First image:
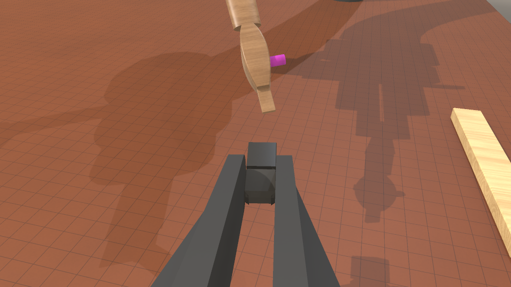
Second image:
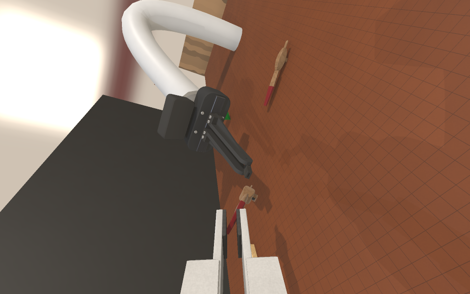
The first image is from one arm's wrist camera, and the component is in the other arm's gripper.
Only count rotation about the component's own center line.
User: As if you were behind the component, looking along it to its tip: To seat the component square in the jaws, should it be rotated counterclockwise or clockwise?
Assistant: counterclockwise
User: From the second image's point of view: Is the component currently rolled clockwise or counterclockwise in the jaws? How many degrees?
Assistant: clockwise, 28°
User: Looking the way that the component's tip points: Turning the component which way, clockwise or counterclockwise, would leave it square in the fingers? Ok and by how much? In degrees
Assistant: counterclockwise, 28°
